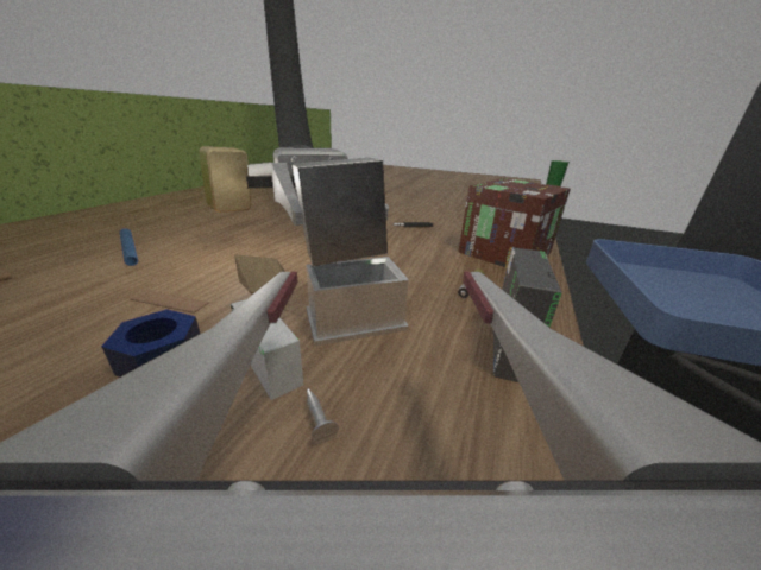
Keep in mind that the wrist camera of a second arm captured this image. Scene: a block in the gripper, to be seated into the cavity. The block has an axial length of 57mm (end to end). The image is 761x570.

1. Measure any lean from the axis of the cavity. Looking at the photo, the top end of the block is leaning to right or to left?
left
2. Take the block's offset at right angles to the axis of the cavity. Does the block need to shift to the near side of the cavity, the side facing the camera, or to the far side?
near
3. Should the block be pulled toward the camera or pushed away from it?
pulled
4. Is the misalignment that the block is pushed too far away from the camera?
Yes
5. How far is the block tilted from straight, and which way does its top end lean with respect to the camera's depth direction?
2 degrees, top end away from the camera
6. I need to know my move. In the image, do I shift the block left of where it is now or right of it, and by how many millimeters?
Right of it, 5.8 mm
